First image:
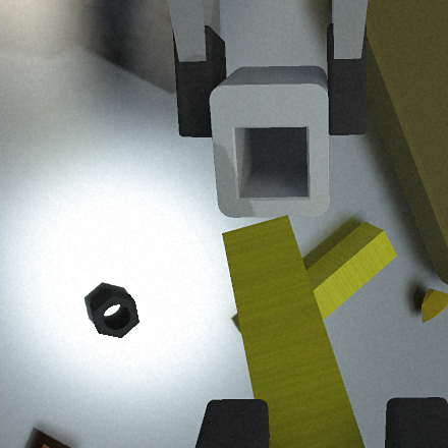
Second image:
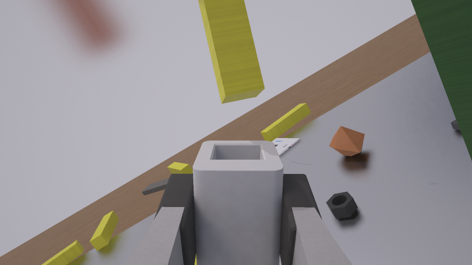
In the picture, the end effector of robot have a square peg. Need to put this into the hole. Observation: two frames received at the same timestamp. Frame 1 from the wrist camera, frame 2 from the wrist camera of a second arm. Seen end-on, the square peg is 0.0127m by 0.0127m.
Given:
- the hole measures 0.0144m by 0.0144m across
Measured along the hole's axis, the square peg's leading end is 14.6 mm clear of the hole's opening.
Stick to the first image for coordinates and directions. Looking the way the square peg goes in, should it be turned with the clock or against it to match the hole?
With it
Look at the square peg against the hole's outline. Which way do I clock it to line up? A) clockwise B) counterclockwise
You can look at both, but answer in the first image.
A
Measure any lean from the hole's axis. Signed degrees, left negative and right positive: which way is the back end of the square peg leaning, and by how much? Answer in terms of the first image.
+17°
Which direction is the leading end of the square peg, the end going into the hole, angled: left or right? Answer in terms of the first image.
left
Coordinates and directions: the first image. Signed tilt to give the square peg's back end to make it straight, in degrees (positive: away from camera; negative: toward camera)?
-13°
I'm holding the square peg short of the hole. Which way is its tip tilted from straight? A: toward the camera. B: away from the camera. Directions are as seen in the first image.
A
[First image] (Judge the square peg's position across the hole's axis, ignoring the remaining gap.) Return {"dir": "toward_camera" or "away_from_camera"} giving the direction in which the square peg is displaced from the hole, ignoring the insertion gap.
{"dir": "away_from_camera"}
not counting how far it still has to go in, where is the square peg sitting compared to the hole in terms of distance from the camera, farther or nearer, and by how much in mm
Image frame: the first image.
farther, 13.0 mm
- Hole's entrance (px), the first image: [271, 163]
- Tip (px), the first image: [262, 249]
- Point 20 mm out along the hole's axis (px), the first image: [263, 190]
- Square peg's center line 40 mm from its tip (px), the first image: [306, 413]
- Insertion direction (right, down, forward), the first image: [0.01, -0.42, 0.91]
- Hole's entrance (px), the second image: [237, 150]
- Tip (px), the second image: [242, 96]
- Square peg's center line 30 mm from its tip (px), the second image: [222, 10]
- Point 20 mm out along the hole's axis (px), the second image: [238, 83]
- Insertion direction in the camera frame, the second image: [0.00, 0.97, 0.25]
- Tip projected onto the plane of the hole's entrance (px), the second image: [241, 139]
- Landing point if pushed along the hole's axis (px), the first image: [268, 225]
